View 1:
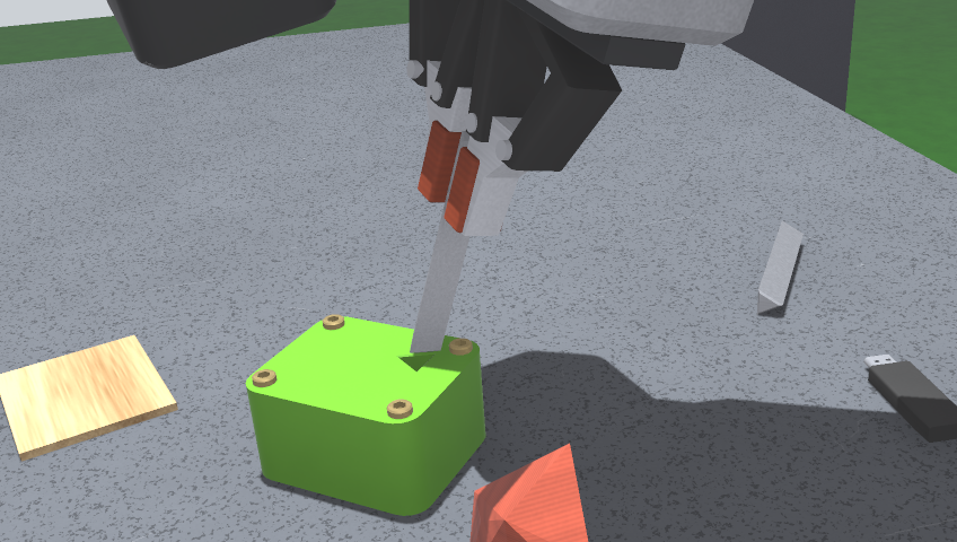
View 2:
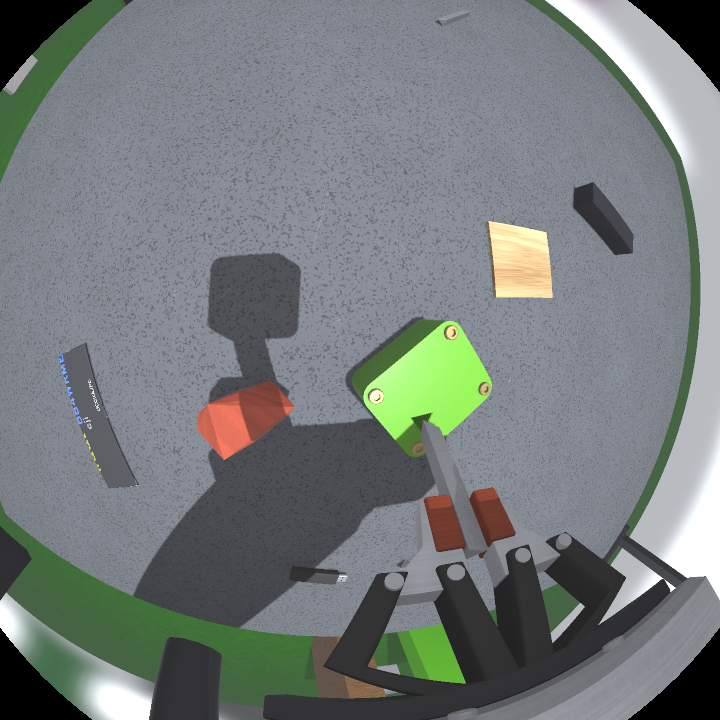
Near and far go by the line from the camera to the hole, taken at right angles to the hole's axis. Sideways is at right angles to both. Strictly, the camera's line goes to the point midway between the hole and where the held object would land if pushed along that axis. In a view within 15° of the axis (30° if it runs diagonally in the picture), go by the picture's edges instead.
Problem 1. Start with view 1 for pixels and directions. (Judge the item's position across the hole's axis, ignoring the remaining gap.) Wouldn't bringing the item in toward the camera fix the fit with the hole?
Yes

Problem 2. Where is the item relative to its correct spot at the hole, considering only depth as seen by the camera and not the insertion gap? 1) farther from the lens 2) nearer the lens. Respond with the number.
1

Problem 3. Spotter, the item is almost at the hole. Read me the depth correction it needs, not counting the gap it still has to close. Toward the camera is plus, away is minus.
+2.3 mm

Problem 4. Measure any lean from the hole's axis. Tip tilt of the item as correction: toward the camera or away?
As correction, the tip should be tilted 4° toward the camera.

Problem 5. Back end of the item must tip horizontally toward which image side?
Left

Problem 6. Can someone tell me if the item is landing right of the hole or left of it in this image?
It's landing right of it.

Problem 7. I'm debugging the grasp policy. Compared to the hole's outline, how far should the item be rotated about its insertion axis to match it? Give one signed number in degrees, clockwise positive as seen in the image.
-36°

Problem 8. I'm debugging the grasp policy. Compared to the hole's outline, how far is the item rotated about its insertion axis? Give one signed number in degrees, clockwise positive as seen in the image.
36°
